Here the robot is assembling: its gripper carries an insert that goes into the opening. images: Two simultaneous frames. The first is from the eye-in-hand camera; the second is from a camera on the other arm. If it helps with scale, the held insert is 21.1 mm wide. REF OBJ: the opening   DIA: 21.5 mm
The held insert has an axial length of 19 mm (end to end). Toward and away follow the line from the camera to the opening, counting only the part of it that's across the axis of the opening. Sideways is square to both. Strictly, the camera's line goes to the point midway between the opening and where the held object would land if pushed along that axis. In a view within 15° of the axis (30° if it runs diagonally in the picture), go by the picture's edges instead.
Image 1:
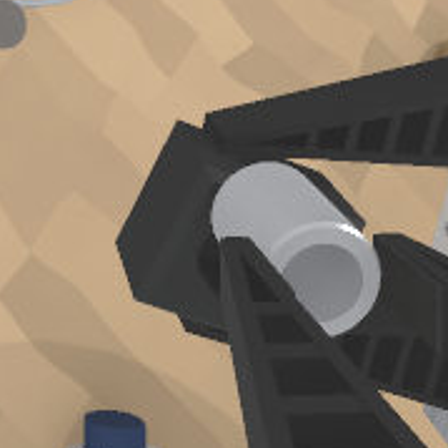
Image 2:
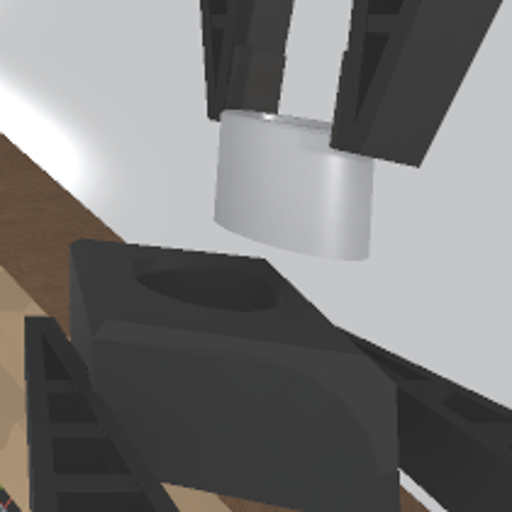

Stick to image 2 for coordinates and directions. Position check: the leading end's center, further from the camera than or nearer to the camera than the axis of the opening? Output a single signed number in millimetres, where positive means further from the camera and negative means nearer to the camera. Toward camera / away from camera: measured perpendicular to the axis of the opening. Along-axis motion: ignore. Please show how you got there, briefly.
Image 2: leading end at (286, 235), opening at (201, 280)
Image 1: leading end at (264, 213), opening at (247, 260)
Let g be the gap along the axis, d the offset away from image 2's camera, and s the offset to the right in image 2
s ≈ 12.1 mm
In image 2 it looks 9.7 mm out along the axis: 0.95 g + 0.33 d - 0.02 s = 9.7
In image 1 it looks -5.4 mm out along the axis: 0.71 g - 0.66 d - 0.25 s = -5.4
Solving: g = 6.7 mm, d = 10.8 mm
So: 10.8

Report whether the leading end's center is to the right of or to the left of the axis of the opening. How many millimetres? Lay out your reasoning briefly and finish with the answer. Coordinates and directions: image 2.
Leading end at (286, 235), opening at (201, 280)
Gap along the axis ≈ 6.7 mm
Pushed straight in, it lands at (288, 276)
Its miss has a component of 89.0 px to the right
Scale that way ≈ 7.37 px/mm
Offset = 89.0 / 7.37 = 12.1 mm
So: right, 12.1 mm

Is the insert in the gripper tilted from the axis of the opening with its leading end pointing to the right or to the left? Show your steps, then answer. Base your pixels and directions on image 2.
Leading end at (286, 235)
10 mm back along its center line: (290, 175)
If it were straight, that would be at (285, 174)
The difference has a component of 5.5 px to the right
At about 7.34 px/mm, that's 5.5 / 7.34 = 0.7 mm
Its back end leans asin(0.7 / 10) = 4° that way, so its leading end points to the left
So: left
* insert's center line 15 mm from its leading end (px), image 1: (307, 266)
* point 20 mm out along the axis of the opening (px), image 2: (199, 156)
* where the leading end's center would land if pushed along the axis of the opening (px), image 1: (249, 191)

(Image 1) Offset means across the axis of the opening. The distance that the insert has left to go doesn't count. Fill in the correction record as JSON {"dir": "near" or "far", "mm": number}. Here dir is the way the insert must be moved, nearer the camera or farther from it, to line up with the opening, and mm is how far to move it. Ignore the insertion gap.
{"dir": "far", "mm": 14.3}

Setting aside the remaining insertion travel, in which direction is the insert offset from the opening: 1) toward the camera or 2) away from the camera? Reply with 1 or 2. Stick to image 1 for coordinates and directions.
1
